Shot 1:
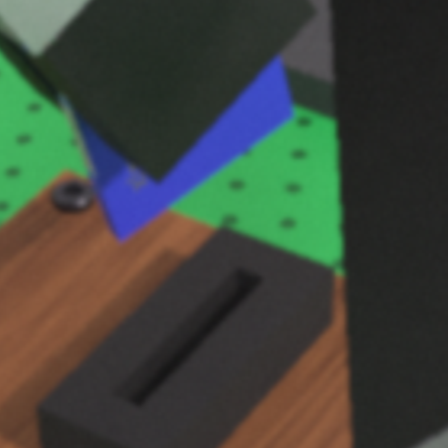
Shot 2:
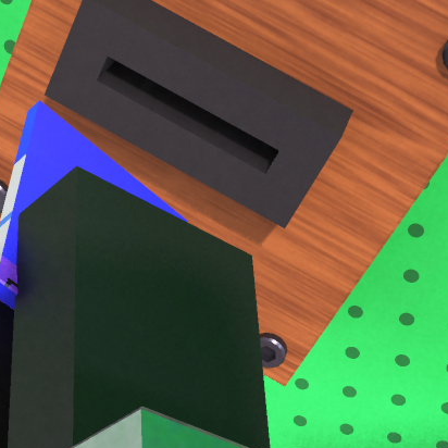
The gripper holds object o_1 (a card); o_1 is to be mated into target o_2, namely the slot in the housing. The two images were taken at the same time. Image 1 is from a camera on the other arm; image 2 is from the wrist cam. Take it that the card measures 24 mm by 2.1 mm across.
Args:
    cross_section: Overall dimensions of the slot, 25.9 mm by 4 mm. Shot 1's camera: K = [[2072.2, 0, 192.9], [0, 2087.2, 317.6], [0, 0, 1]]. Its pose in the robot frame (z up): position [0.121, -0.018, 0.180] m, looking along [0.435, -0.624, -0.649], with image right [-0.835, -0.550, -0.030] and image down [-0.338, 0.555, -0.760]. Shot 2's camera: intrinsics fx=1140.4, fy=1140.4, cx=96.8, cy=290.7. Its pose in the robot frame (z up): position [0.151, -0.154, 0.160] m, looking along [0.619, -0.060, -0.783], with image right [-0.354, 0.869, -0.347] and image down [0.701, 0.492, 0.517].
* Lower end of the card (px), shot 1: (203,174)
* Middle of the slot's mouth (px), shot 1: (190,334)
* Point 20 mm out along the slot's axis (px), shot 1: (184,192)
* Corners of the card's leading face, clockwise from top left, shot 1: (110,232), (282,107), (294,117), (121,243)
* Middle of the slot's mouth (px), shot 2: (186,115)
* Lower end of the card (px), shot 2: (110,166)
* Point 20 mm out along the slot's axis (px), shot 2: (138,181)
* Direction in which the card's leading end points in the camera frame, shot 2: [0.09, -0.65, 0.76]
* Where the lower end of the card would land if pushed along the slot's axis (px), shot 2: (161,101)
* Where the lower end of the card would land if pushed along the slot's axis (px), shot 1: (207,314)
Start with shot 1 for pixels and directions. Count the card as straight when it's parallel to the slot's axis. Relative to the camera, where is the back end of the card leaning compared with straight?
Toward the camera
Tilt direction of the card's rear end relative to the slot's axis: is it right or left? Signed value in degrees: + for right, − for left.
-10
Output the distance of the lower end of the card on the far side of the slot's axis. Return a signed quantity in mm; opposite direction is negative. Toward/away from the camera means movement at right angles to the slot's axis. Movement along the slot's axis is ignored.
3.3
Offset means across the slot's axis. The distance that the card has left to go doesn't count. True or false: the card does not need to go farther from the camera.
True
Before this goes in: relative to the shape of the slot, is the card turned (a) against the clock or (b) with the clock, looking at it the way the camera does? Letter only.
b
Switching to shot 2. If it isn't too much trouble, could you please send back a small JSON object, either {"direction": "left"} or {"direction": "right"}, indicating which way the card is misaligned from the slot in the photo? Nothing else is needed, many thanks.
{"direction": "left"}
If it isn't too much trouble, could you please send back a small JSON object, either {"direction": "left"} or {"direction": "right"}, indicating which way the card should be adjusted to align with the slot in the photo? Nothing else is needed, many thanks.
{"direction": "right"}
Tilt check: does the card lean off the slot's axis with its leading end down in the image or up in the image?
Up
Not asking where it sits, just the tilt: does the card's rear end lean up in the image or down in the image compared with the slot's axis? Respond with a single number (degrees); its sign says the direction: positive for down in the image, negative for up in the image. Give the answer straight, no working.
7
